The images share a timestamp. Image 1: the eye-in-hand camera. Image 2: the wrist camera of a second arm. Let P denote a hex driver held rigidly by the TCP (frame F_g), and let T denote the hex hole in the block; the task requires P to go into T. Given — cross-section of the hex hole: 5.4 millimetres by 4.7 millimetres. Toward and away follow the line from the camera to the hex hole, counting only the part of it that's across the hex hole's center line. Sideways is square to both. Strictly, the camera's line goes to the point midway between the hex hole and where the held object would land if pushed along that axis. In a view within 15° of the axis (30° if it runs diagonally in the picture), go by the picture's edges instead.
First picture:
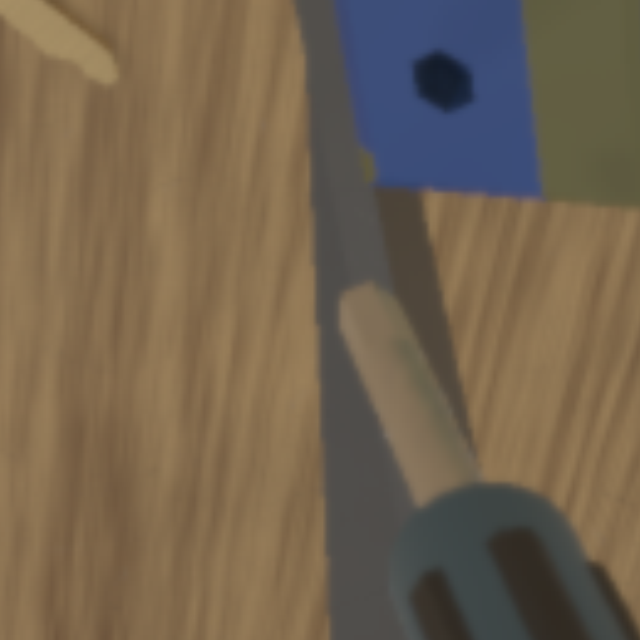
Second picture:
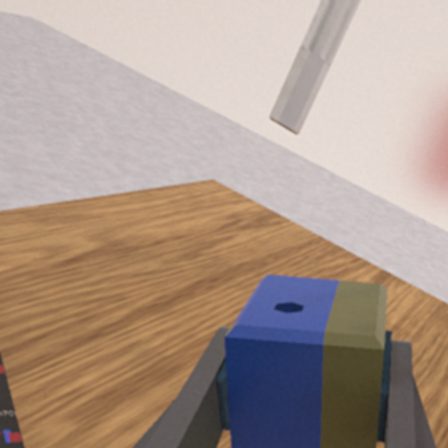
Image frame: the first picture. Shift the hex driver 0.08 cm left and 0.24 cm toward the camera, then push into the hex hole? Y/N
No. Swing the hex driver's rear end 18° left and 20° away from the camera, pivoting on its tip. Twist it 15° counterclockwise, as seen from its rear end. Then make that move, and guide it straight in.
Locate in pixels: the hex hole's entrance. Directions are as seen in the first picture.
[443, 81]
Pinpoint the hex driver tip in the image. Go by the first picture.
[367, 310]
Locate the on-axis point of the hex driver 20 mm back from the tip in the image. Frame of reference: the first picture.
[424, 434]
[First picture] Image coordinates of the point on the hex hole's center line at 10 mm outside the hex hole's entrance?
[417, 149]
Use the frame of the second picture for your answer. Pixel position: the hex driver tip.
[283, 127]
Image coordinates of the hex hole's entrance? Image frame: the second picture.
[289, 307]
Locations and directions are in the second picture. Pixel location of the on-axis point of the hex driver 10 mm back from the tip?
[315, 56]
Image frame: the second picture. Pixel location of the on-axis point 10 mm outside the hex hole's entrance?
[288, 248]
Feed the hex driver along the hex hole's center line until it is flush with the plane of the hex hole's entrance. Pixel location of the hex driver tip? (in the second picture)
[284, 312]
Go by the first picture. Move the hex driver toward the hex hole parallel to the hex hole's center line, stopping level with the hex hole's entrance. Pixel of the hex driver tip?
[443, 111]
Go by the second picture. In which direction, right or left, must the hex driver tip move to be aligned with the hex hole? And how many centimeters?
0.07 cm right
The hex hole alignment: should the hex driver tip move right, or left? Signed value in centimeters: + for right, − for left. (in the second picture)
0.07
